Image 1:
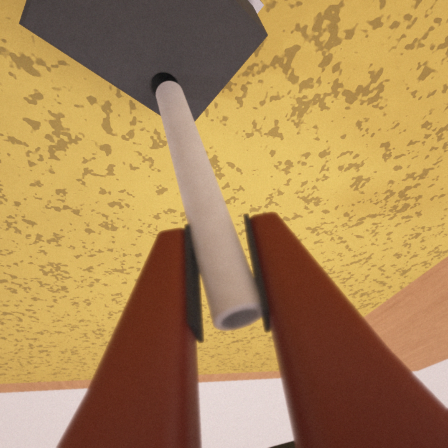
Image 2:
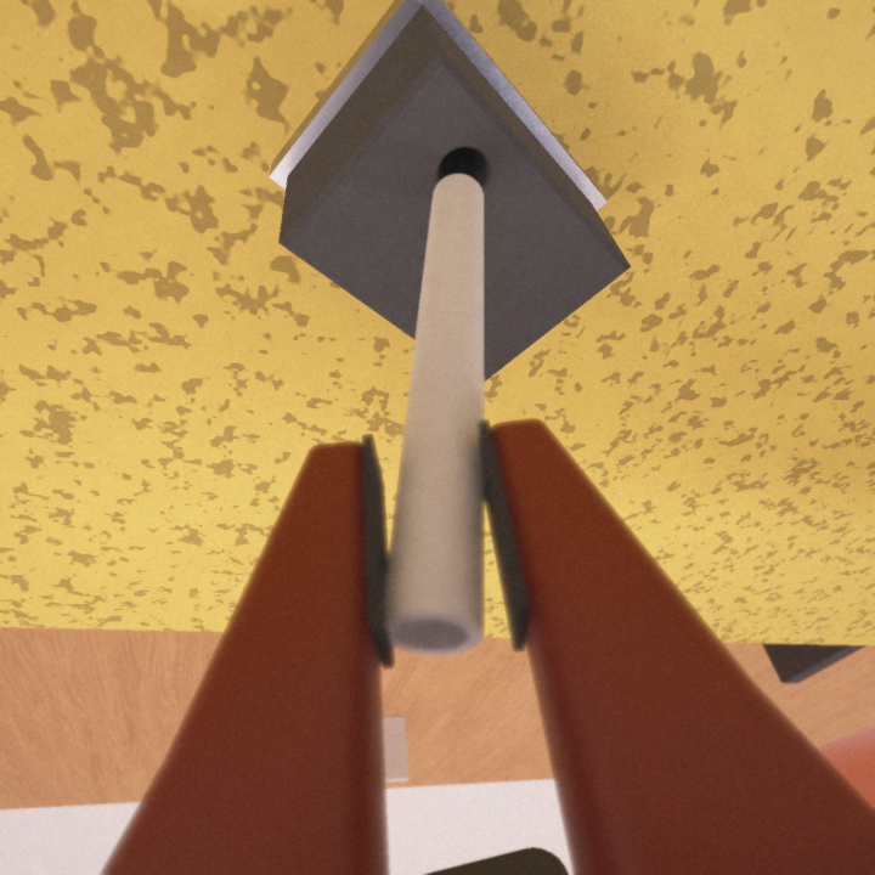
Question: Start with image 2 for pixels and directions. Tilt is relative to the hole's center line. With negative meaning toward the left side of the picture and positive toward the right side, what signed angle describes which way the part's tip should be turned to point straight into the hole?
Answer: -9°
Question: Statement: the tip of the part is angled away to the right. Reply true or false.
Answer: true
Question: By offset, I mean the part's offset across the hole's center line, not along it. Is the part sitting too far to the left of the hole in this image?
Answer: Yes
